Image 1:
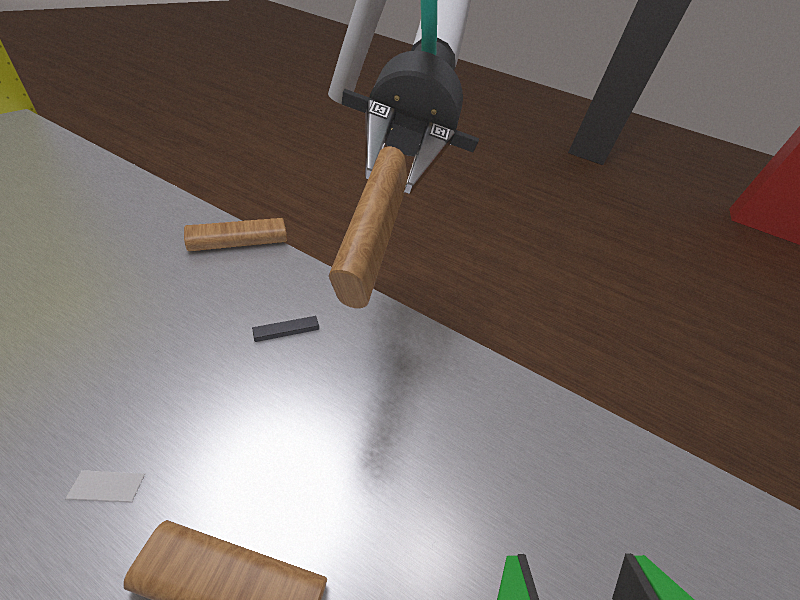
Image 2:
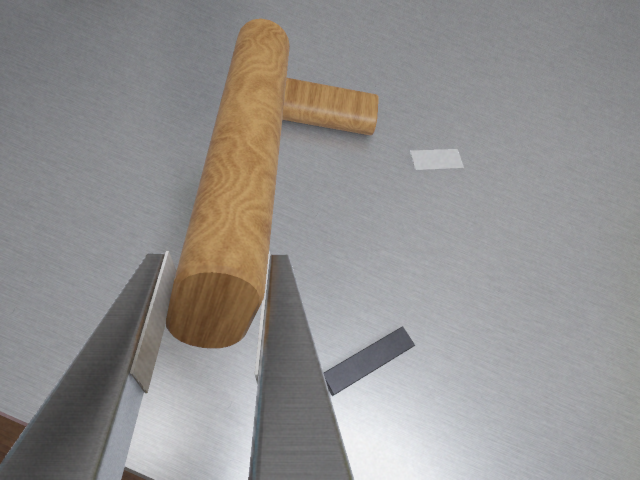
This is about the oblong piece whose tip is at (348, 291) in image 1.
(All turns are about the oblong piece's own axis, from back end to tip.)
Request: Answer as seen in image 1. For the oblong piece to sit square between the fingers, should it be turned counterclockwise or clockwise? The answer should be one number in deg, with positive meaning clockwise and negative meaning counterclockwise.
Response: 20
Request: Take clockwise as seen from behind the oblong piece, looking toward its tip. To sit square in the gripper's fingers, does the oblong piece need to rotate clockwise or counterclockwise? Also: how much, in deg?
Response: Counterclockwise, 20°
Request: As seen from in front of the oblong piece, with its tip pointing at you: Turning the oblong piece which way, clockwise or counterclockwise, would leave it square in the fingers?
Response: Clockwise
